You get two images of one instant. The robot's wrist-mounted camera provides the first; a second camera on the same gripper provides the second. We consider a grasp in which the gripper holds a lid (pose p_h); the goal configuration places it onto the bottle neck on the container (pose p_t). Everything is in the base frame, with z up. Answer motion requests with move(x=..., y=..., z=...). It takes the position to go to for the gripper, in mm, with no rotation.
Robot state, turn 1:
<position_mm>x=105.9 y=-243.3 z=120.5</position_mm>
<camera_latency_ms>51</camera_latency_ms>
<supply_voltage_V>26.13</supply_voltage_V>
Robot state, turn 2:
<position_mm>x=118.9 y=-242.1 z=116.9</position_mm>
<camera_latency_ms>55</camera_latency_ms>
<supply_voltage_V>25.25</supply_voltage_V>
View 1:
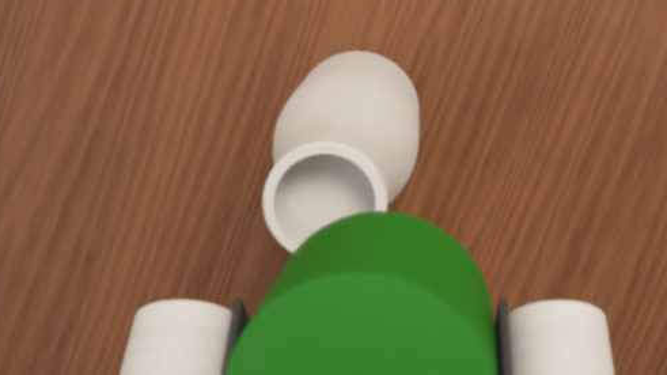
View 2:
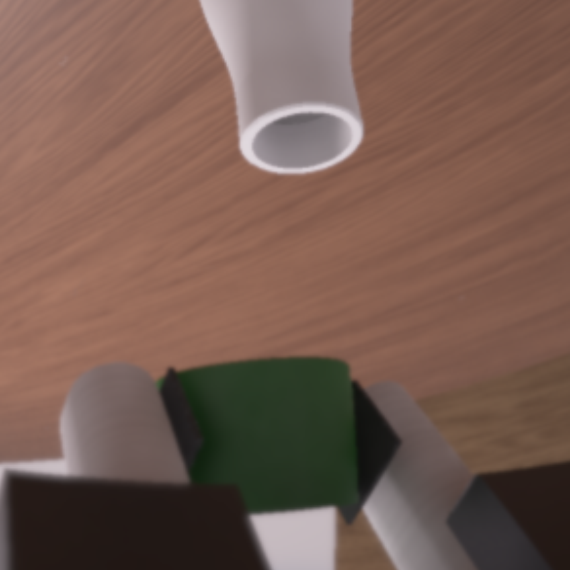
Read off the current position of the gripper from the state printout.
x=118.9 y=-242.1 z=116.9
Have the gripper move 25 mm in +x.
move(x=143.9, y=-242.1, z=116.9)
